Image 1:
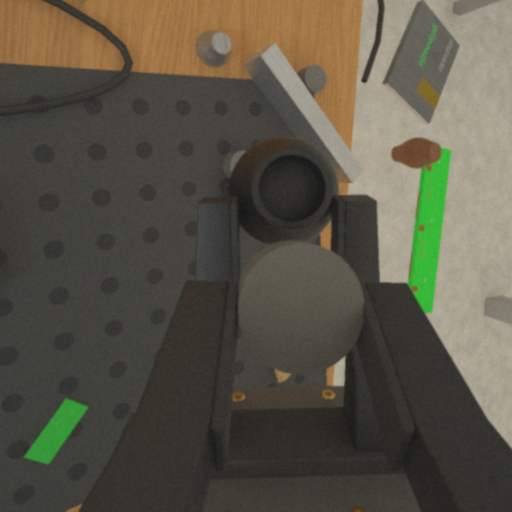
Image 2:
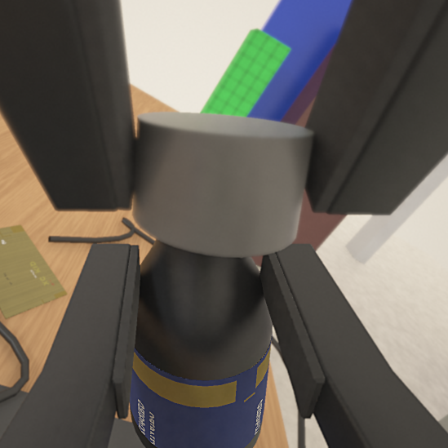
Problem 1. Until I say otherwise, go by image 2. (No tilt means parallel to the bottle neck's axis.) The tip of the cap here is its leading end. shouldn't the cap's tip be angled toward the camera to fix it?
no
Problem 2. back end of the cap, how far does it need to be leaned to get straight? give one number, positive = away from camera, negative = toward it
-4°
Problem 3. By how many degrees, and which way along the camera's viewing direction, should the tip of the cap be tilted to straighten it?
4° away from the camera
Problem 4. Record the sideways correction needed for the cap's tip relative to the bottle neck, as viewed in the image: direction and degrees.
Right, 4°
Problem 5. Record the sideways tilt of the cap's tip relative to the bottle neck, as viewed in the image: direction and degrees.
Left, 4°
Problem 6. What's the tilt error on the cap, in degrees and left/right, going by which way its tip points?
4° left
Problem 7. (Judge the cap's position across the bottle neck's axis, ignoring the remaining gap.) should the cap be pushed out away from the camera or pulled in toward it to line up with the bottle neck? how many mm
pushed out away from the camera, 23.6 mm
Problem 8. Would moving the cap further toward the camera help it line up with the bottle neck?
No
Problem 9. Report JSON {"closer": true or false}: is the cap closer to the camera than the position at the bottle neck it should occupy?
{"closer": true}
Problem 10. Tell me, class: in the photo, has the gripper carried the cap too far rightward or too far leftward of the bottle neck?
It has carried it too far rightward.
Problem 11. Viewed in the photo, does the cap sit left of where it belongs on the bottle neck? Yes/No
No
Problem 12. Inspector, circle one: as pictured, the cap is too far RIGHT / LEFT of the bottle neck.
Right
